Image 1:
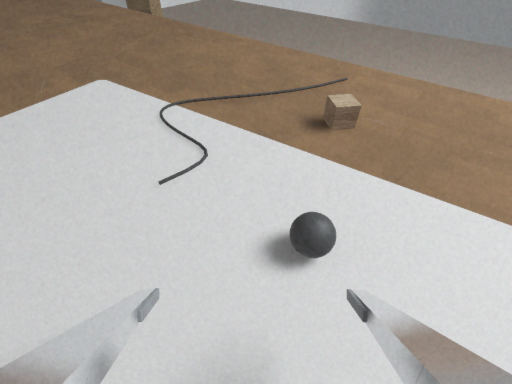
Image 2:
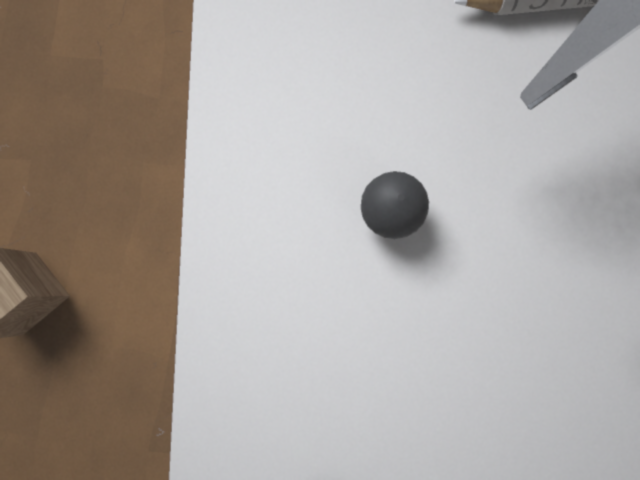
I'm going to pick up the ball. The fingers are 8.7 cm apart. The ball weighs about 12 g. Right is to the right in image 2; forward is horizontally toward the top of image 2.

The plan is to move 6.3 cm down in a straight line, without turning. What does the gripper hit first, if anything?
The table
